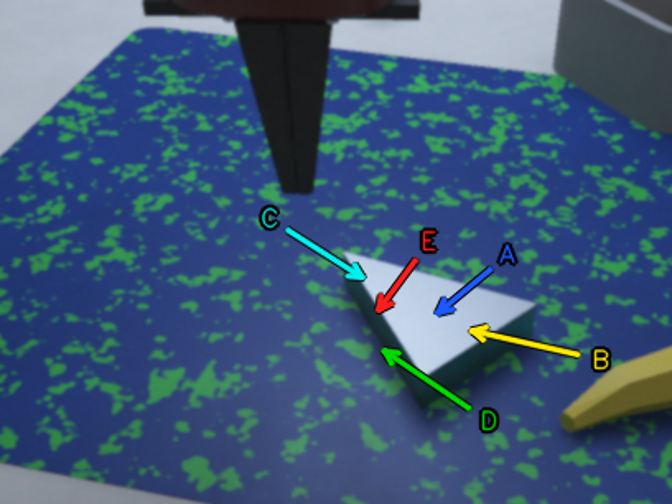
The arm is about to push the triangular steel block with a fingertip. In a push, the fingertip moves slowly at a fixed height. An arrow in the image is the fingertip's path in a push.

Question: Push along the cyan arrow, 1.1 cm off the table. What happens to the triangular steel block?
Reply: It slides along with almost no turn.
